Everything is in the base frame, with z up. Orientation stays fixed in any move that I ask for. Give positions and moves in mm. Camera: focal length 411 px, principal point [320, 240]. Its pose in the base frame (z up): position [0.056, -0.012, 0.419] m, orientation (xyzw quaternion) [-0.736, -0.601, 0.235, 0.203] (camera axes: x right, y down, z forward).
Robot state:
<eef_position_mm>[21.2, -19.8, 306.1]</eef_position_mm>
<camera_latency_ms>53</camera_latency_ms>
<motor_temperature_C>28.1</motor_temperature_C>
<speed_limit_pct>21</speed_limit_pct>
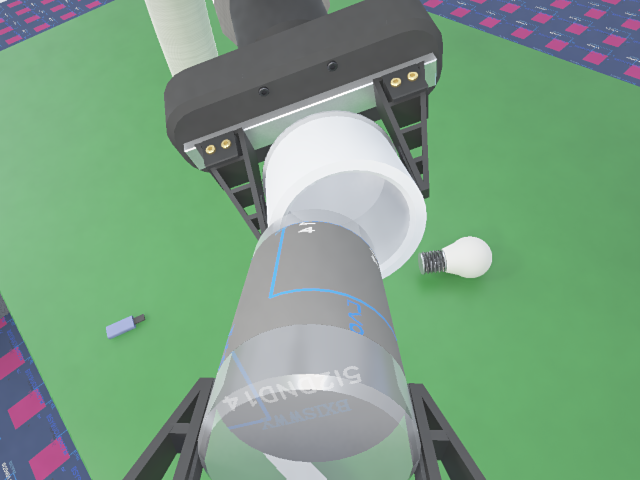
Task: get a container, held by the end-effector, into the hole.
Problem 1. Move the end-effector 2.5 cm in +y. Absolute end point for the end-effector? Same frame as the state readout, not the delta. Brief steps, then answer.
Now at [21.2, -19.8, 306.1]
Move by [0.0, 25.0, 0.0]
x: 21.2 + 0.0 = 21.2
y: -19.8 + 25.0 = 5.2
z: 306.1 + 0.0 = 306.1
Answer: [21.2, 5.2, 306.1]
